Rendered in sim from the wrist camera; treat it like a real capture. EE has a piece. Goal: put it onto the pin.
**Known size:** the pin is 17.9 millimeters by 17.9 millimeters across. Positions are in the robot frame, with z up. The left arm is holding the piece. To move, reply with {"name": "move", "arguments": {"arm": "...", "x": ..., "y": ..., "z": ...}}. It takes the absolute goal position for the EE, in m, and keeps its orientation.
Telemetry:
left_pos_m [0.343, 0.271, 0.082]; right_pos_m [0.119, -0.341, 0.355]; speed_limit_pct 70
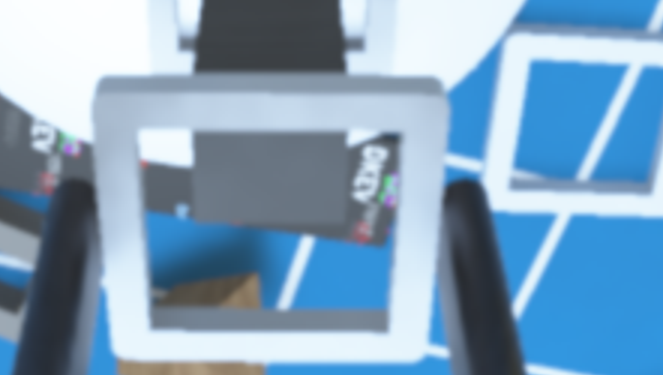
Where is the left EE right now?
[0.343, 0.271, 0.082]

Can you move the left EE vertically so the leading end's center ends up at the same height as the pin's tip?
{"name": "move", "arguments": {"arm": "left", "x": 0.343, "y": 0.271, "z": 0.079}}

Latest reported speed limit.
70%
